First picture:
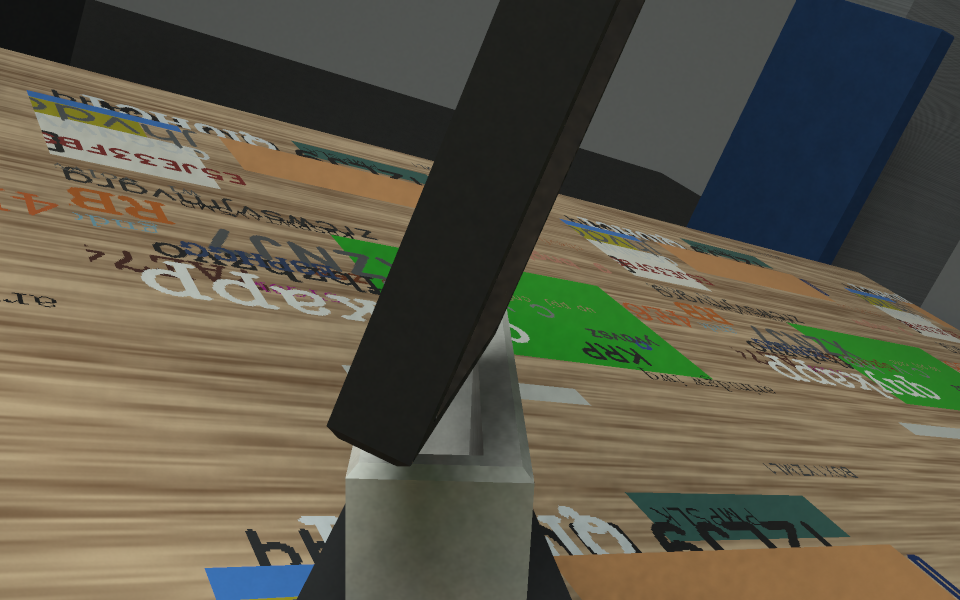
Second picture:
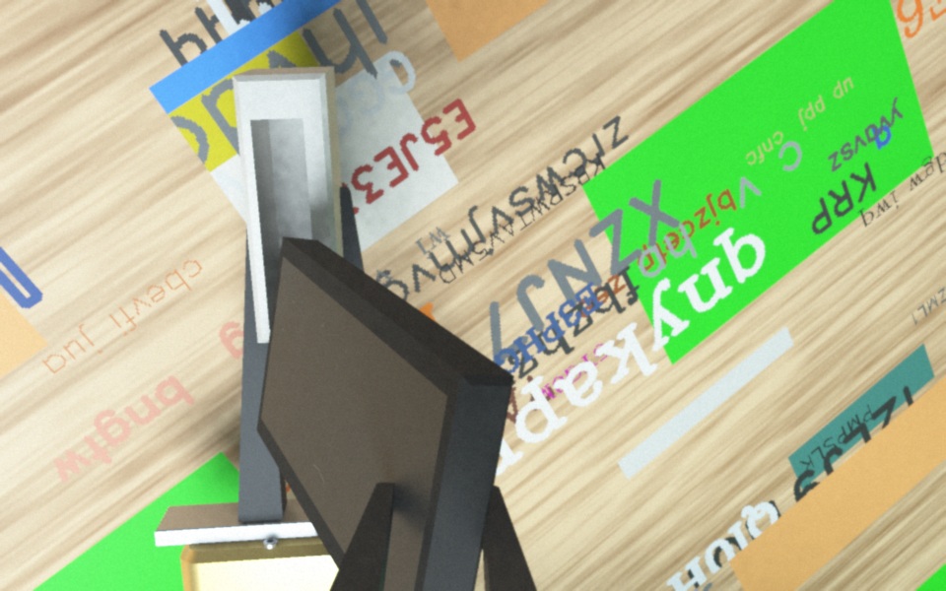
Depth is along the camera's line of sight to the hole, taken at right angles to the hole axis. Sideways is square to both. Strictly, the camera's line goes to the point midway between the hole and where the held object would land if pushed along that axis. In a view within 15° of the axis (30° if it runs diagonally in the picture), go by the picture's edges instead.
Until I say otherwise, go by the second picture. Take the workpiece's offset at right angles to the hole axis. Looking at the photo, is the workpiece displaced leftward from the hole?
No
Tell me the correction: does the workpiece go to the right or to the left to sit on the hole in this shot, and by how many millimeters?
To the left, 12.7 millimeters
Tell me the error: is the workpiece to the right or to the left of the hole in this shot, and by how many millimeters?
To the right, 12.7 millimeters
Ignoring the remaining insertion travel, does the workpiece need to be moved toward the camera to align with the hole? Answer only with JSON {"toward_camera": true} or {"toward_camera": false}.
{"toward_camera": true}
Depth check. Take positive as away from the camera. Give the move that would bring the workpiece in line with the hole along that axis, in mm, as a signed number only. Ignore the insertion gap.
-27.6
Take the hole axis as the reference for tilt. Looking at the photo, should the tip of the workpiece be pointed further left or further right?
It should be pointed further right.
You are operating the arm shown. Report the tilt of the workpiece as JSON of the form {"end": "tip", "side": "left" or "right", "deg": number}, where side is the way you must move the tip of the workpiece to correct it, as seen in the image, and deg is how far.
{"end": "tip", "side": "right", "deg": 18}
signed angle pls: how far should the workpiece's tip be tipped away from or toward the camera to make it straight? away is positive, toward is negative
-10°
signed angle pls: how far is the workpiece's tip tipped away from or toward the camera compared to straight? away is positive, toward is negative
+10°
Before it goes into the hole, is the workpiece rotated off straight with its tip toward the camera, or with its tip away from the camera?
It's rotated with its tip away from the camera.
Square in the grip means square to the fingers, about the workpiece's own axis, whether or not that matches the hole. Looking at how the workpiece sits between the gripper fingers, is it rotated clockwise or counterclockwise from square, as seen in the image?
Clockwise
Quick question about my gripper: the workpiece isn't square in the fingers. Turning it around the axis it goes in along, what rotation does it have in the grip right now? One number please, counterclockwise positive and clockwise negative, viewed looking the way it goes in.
-8°
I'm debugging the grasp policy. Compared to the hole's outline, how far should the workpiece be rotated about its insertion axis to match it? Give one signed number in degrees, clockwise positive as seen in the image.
-12°
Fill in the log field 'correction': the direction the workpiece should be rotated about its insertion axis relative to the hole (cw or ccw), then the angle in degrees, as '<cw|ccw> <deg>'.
ccw 12
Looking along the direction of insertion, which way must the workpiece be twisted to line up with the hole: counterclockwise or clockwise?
counterclockwise
